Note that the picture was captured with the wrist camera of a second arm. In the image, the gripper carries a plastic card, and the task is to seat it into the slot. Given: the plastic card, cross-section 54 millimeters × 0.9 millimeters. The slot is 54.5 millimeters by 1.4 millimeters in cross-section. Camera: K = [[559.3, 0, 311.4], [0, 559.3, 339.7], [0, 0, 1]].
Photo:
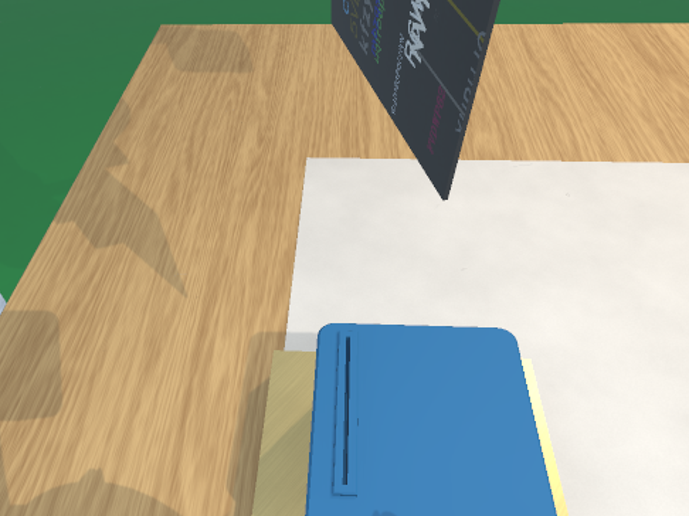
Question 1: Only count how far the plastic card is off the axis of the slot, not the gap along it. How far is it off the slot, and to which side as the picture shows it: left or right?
4 mm to the right

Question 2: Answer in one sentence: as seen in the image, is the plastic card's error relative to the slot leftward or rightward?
Its error is rightward.

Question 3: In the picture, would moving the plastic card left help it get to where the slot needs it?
Yes

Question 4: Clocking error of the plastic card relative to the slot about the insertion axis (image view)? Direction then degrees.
CCW 23 deg

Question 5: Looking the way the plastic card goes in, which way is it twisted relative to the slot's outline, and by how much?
Counterclockwise, 23°

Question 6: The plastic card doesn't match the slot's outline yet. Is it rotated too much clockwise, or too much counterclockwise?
It's rotated too much counterclockwise.

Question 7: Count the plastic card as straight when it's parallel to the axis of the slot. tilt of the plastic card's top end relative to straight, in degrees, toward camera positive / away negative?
+11°

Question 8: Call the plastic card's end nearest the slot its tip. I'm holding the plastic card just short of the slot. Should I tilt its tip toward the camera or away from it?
Toward the camera.

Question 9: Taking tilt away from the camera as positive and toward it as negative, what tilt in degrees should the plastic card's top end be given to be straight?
+11°

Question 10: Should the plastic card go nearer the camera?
Yes

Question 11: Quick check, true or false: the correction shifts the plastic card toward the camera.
True

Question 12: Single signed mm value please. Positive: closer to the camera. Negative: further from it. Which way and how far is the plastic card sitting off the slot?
-7
